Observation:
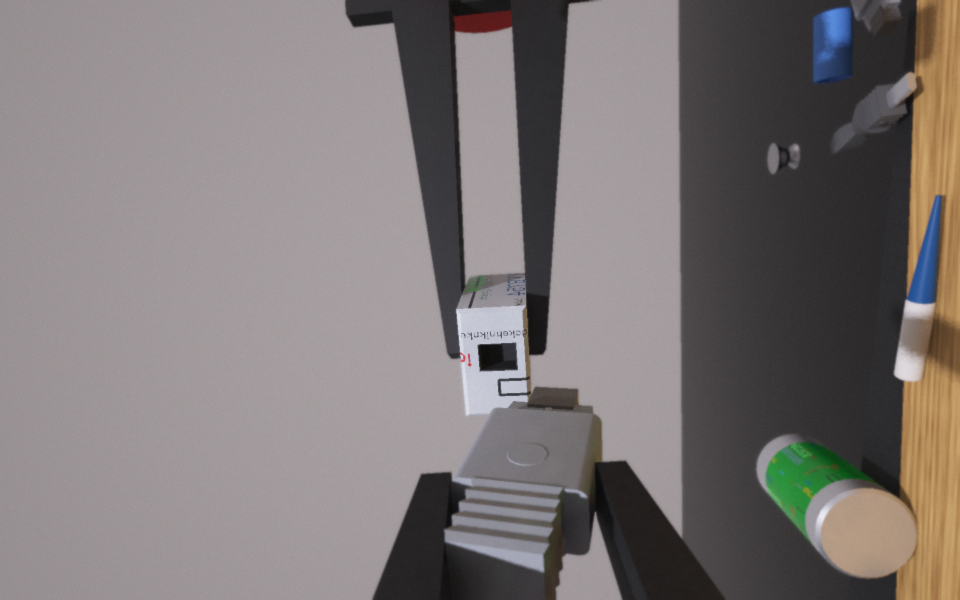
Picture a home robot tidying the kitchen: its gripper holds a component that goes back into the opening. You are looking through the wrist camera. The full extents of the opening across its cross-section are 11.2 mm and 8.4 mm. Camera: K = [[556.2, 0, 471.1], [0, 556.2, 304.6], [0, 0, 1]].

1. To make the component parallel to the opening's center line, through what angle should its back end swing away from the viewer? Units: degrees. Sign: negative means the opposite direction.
-1
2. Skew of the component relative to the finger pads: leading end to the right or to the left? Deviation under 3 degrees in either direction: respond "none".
Right
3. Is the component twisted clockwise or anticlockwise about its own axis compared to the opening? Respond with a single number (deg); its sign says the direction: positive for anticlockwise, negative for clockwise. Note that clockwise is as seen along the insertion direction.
0
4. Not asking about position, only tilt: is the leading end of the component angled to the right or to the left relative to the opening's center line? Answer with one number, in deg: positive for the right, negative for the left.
12
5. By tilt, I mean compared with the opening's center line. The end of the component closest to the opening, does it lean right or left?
It leans right.
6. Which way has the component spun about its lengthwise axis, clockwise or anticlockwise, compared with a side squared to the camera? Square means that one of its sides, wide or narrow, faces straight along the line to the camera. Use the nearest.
Anticlockwise
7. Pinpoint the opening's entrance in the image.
(497, 357)
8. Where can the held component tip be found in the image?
(557, 401)
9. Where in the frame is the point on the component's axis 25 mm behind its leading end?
(539, 453)
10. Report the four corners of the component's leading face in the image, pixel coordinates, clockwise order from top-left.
(536, 386), (577, 388), (578, 416), (537, 413)
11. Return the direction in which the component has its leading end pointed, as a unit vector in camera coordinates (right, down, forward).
[0.29, -0.29, 0.91]
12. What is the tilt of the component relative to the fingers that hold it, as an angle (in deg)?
16
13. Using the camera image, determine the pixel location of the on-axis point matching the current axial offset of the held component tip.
(492, 399)
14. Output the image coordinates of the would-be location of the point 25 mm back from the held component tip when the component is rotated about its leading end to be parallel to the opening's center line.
(564, 454)
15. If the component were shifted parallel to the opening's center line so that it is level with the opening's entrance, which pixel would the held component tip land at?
(551, 358)
